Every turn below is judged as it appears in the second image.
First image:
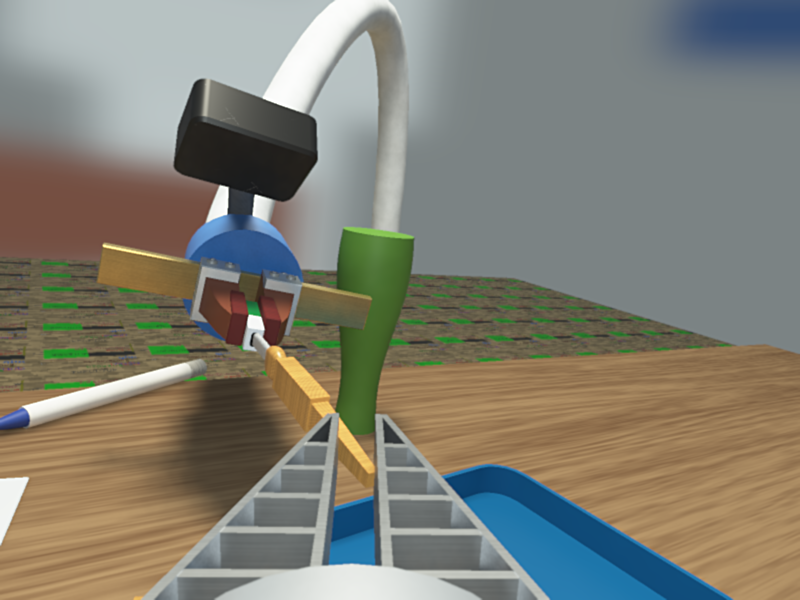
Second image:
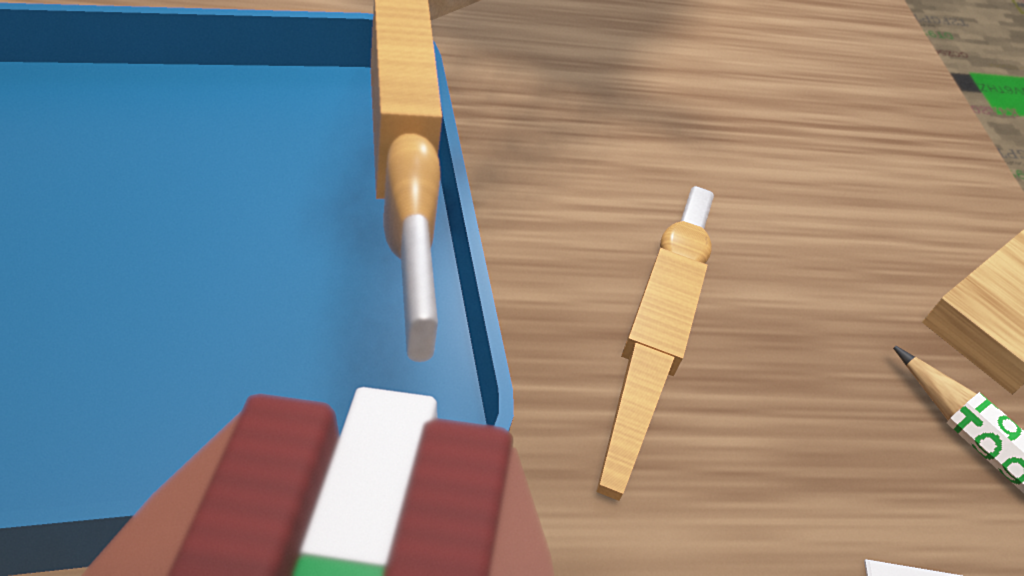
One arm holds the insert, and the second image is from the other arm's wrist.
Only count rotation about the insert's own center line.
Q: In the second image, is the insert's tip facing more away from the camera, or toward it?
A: Toward
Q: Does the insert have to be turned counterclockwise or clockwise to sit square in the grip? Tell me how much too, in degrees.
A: 9° clockwise
